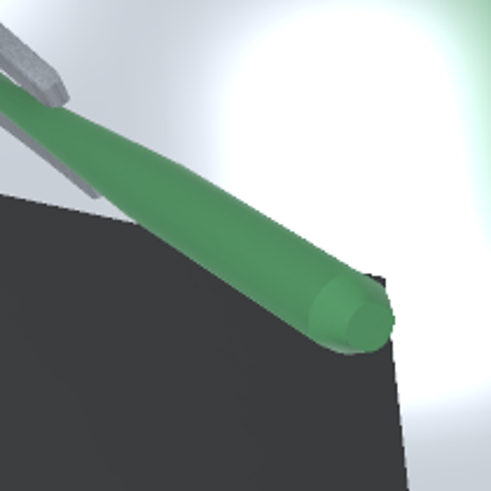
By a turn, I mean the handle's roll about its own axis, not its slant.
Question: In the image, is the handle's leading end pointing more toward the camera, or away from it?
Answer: Toward
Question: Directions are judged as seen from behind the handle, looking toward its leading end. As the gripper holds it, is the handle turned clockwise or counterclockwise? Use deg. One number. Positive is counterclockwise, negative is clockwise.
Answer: -30
